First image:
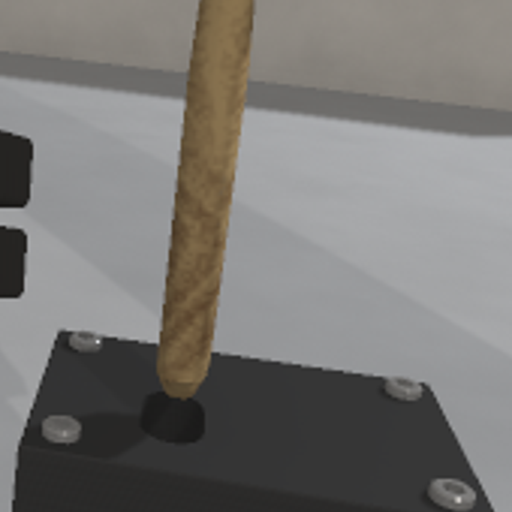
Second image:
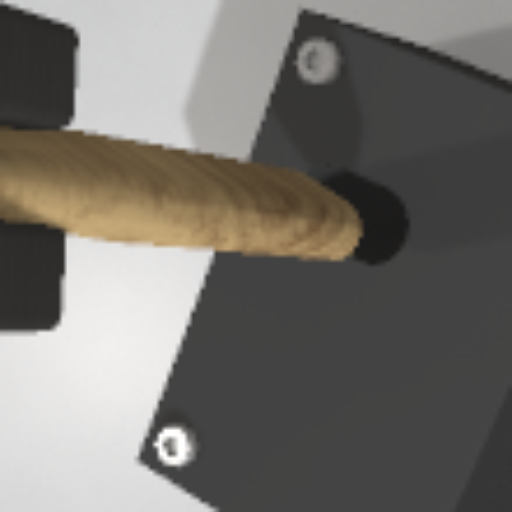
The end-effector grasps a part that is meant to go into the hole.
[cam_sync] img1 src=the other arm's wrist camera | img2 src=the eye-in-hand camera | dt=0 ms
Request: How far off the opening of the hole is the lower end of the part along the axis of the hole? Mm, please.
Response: 6 mm

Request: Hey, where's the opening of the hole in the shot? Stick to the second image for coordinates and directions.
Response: (349, 213)

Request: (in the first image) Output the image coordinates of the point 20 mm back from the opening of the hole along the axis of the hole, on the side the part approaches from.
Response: (191, 297)

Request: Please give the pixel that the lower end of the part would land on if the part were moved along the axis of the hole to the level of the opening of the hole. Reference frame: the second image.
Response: (346, 217)

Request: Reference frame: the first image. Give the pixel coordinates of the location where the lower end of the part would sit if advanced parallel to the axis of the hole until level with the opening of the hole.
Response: (175, 417)

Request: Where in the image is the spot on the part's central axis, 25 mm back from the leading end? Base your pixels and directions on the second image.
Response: (220, 201)

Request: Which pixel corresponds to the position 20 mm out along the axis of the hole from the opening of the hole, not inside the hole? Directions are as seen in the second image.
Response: (271, 209)

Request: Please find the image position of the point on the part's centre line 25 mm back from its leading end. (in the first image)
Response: (200, 230)

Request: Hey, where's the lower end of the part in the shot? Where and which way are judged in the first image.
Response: (181, 385)

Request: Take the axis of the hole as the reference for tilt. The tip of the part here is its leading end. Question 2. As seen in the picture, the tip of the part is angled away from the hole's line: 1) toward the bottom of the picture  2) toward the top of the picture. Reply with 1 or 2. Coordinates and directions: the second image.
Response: 1

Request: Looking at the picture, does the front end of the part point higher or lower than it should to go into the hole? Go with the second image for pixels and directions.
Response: lower

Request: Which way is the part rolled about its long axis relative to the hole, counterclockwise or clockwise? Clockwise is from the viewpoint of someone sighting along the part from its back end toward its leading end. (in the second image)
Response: Clockwise

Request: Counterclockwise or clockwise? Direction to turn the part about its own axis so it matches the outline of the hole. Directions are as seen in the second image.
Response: Counterclockwise

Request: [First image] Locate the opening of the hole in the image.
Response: (172, 416)

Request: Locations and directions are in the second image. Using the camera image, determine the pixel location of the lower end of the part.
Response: (326, 216)
